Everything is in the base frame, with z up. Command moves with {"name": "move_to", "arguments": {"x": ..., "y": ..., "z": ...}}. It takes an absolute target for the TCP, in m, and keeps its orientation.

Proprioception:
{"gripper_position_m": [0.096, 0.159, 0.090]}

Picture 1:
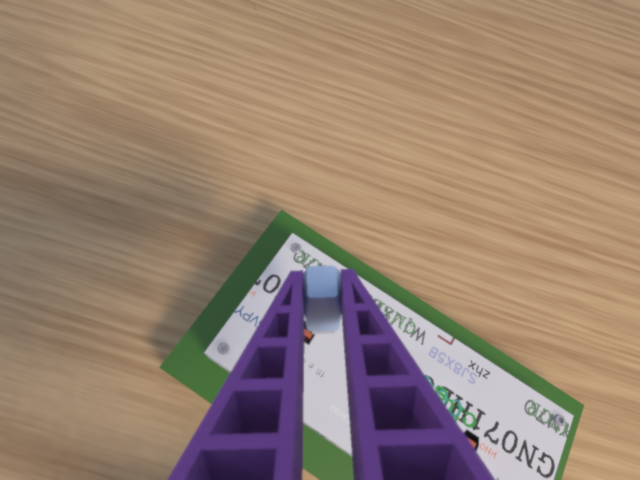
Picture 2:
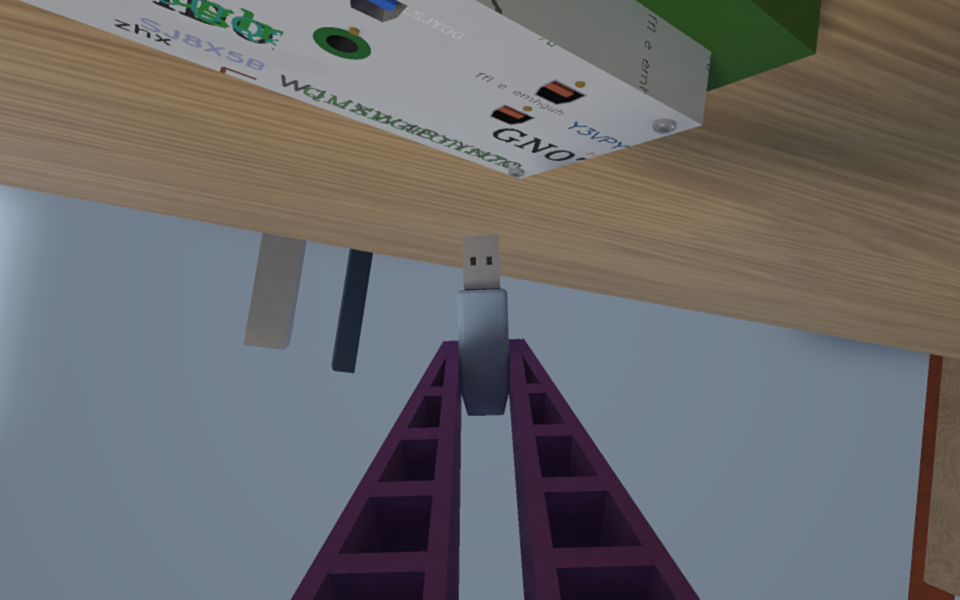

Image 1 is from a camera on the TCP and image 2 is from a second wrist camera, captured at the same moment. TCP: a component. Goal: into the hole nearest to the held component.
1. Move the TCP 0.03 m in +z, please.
{"name": "move_to", "arguments": {"x": 0.096, "y": 0.159, "z": 0.120}}
